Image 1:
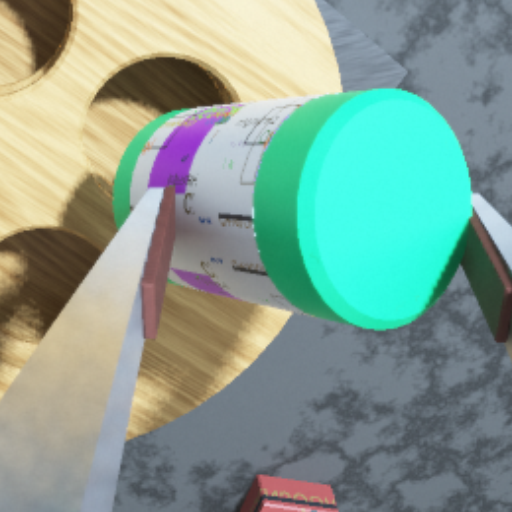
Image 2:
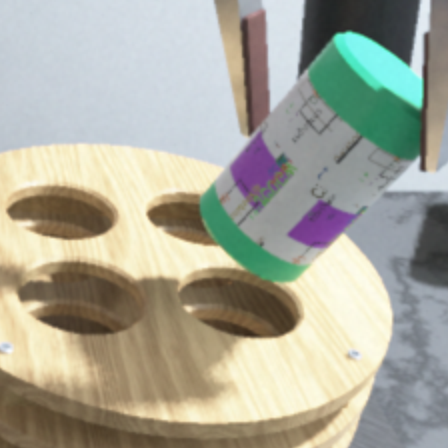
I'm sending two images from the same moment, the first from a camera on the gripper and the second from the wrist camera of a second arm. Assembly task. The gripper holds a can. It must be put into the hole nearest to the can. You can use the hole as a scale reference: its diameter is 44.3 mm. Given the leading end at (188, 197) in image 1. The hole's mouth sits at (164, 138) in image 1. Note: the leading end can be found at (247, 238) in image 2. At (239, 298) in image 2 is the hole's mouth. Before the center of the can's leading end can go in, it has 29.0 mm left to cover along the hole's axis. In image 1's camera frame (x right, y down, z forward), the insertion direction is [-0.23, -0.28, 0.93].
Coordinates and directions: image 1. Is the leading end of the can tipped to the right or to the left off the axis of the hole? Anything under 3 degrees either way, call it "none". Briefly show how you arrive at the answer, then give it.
Leading end at (188, 197)
50 mm back along its center line: (320, 205)
If it were straight, that would be at (235, 267)
The difference has a component of 90.9 px to the right
At about 5.08 px/mm, that's 90.9 / 5.08 = 17.9 mm
Its back end leans asin(17.9 / 50) = 21° that way, so its leading end points to the left
Final answer: Left
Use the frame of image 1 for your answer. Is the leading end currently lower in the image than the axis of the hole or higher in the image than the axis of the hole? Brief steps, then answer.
Leading end at (188, 197), hole at (164, 138)
Gap along the axis ≈ 29.0 mm
Pushed straight in, it lands at (170, 169)
Its miss has a component of 31.2 px toward the bottom of the picture
Scale that way ≈ 3.58 px/mm
Offset = 31.2 / 3.58 = 8.7 mm
Final answer: Lower
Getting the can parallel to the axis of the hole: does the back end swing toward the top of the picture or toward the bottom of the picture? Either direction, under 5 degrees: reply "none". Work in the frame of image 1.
Down
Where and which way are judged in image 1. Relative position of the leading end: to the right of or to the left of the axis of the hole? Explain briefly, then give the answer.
Leading end at (188, 197), hole at (164, 138)
Gap along the axis ≈ 29.0 mm
Pushed straight in, it lands at (170, 169)
Its miss has a component of 5.3 px to the right
Scale that way ≈ 3.63 px/mm
Offset = 5.3 / 3.63 = 1.5 mm
Final answer: Right
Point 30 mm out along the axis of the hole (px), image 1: (182, 163)
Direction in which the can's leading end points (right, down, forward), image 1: [-0.56, -0.05, 0.83]
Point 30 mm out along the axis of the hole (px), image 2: (259, 226)
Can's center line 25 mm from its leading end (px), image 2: (295, 186)
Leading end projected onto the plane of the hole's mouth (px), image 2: (228, 308)
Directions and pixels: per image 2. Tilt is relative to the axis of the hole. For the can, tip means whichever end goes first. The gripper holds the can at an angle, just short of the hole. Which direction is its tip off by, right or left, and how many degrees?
Left, 24 degrees
